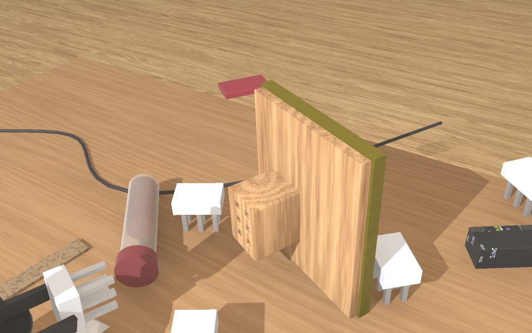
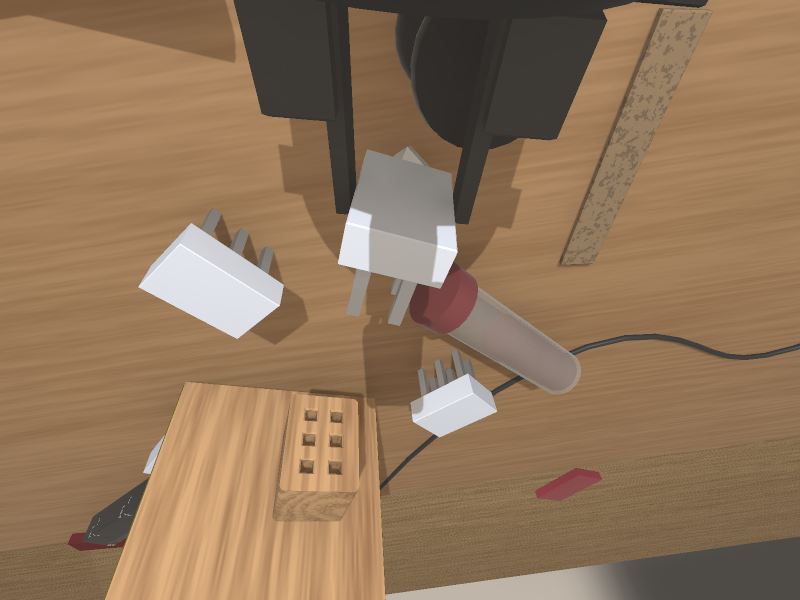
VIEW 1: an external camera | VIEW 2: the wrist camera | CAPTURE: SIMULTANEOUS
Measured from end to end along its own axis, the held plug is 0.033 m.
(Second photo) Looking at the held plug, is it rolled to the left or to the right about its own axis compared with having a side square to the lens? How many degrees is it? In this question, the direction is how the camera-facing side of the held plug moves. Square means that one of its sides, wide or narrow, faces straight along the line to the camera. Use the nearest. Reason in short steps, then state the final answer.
Across its leading end, its midline runs from [353, 281] to [402, 292]
Square to the camera, that would run from [353, 279] to [402, 294]
So it's rolled about 6° to the right
=> right, 6 deg
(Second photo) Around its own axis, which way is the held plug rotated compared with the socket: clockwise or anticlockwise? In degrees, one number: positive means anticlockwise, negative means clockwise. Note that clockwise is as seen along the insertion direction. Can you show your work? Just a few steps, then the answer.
Across its leading end, its midline runs from [353, 281] to [402, 292]
Matched to the socket, that would run from [352, 283] to [402, 290]
So it's rolled about 8° clockwise
=> -8
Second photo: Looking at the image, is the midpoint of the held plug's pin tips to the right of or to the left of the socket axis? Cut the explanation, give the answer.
right
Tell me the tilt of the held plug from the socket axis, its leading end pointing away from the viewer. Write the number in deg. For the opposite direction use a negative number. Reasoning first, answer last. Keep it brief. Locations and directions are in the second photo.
If it were straight, the held plug would be seen about 51° from end-on
It's seen about 47° from end-on
Its tail end leans 51 - 47 = 4° toward the viewer, so its leading end points away from the viewer
=> 4
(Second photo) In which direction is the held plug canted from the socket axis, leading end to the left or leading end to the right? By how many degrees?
right, 1 deg
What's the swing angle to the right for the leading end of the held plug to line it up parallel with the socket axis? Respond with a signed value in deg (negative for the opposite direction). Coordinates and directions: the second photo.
-1
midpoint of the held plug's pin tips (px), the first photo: [111, 284]
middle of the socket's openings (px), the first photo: [242, 224]
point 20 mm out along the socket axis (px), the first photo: [215, 236]
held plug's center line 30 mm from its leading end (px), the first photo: [60, 306]
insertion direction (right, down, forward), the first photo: [0.84, -0.33, 0.42]
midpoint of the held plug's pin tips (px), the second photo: [378, 287]
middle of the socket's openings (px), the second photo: [323, 439]
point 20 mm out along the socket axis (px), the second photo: [331, 416]
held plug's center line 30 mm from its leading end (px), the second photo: [403, 204]
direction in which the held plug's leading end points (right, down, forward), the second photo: [-0.26, 0.68, 0.69]
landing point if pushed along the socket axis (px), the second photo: [327, 432]
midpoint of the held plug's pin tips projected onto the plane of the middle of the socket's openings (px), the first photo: [241, 226]
